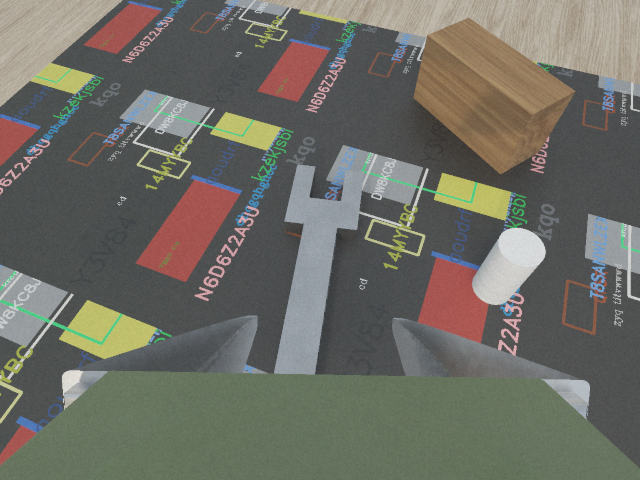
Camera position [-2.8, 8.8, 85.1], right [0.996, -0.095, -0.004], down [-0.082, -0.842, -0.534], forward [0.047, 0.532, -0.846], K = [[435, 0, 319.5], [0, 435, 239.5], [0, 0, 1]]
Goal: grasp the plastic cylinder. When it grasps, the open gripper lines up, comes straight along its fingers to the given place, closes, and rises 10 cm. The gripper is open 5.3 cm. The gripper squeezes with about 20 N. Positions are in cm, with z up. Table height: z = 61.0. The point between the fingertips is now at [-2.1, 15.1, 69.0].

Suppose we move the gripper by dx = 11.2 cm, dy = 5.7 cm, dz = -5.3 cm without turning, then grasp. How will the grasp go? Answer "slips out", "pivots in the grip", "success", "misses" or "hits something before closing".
success

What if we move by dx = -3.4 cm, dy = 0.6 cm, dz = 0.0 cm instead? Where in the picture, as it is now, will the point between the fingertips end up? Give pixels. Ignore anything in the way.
[238, 316]

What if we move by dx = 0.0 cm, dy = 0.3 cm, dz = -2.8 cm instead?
[323, 338]

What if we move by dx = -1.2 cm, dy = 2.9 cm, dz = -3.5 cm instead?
[294, 295]

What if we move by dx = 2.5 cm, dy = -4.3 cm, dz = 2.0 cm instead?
[420, 423]

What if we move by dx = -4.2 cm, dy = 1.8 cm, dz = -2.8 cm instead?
[231, 316]

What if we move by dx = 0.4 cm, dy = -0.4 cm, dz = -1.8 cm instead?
[334, 345]

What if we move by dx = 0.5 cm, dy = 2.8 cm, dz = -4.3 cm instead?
[329, 301]

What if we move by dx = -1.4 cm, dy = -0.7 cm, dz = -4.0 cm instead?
[295, 371]
